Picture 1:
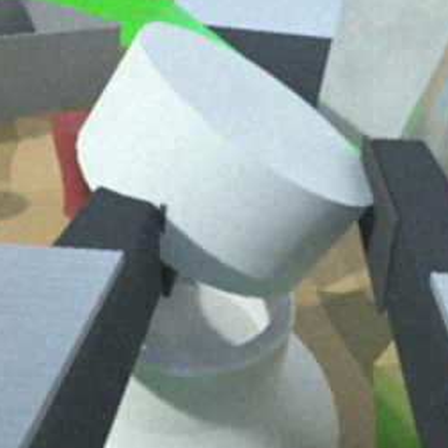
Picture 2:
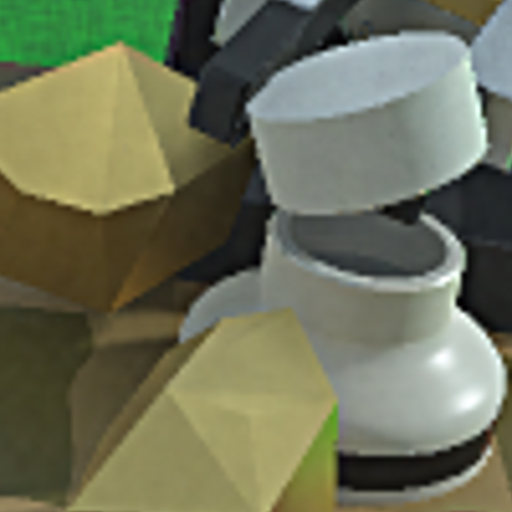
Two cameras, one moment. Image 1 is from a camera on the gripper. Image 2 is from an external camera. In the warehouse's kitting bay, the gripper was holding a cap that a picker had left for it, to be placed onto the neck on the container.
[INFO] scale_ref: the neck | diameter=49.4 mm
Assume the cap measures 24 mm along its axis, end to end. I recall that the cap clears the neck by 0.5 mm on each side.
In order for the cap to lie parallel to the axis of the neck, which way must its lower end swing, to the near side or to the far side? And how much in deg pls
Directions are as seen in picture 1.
Near side, 2°
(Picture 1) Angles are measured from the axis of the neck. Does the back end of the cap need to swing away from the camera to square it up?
Yes
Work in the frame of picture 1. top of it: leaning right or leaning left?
right
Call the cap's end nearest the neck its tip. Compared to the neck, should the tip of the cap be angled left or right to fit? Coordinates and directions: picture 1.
Right.
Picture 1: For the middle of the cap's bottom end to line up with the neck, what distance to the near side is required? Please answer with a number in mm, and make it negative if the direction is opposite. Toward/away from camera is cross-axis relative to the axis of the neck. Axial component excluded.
3.4
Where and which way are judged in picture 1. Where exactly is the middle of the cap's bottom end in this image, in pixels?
(199, 196)
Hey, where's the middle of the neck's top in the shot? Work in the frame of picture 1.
(185, 284)
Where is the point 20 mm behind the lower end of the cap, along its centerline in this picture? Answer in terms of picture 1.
(254, 121)
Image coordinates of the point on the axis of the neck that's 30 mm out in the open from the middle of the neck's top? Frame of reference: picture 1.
(203, 160)
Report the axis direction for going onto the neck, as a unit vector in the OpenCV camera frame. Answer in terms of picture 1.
[-0.16, 0.90, 0.40]
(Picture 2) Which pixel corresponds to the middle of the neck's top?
(367, 238)
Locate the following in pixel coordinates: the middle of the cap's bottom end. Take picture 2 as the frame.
(378, 169)
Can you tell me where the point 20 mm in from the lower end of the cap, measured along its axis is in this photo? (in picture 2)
(359, 90)
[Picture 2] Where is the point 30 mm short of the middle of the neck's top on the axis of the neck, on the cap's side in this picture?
(390, 127)
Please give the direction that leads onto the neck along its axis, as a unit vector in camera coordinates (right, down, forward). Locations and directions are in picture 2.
[-0.15, 0.77, 0.62]
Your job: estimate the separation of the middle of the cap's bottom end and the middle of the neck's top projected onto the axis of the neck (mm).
20.3 mm
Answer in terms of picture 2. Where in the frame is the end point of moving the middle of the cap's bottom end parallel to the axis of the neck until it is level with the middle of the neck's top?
(363, 243)
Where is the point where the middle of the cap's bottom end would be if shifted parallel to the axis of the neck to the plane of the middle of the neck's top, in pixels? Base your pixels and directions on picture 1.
(187, 275)
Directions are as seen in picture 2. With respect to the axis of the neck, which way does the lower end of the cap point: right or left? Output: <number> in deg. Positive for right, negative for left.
24
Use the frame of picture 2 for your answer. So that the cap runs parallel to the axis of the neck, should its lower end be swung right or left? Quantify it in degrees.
Left, 24°
